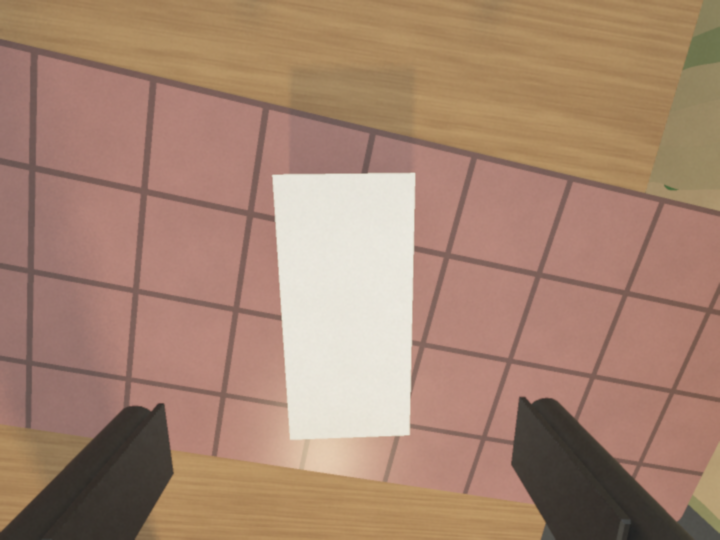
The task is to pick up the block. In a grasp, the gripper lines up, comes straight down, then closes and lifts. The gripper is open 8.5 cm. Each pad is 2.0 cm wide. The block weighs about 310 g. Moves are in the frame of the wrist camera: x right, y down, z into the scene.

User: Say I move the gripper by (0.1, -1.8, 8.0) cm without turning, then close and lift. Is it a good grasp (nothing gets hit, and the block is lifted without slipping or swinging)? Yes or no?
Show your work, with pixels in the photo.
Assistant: Open fingertips: (262, 319) and (442, 317)
Their height above the table: 4.1 cm
Way in: clear.
The fingers overlap it by 0.5 cm from their tips.
Width at the pads: 5.9 cm
Once gripped, the pads press on it head-on.
Weight: about 310 g
Center of mass: (347, 301), 0.3 cm horizontally from the middle of where it's gripped
The pads can hold that.
Answer: Yes

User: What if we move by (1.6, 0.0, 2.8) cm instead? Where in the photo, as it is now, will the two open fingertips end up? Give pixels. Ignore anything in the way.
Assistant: (266, 397) and (525, 392)

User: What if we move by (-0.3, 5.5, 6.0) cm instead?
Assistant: (239, 504) and (444, 498)

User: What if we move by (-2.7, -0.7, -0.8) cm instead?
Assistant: (31, 423) and (412, 415)

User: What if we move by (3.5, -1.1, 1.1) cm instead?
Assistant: (321, 378) and (621, 373)

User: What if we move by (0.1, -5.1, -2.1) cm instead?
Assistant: (116, 214) and (566, 215)
